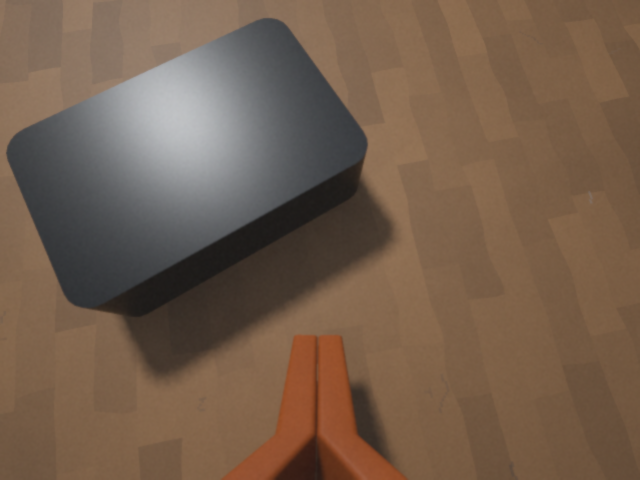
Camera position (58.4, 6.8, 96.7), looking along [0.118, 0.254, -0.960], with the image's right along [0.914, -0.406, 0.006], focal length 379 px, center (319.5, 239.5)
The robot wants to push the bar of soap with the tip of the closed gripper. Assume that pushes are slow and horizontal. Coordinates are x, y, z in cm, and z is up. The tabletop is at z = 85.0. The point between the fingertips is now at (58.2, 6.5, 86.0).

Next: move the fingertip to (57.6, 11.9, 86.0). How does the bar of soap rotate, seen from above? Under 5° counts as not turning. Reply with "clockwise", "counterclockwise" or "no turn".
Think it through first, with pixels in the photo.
The push goes from (317, 363) to (224, 200).
In the photo, it goes mostly up.
The center of mass is at (202, 167). Projected to the push's height, it's at (204, 171).
The push's line passes through the center of mass.
Pushing up, through the center of mass, slides it with almost no turn.
Answer: no turn
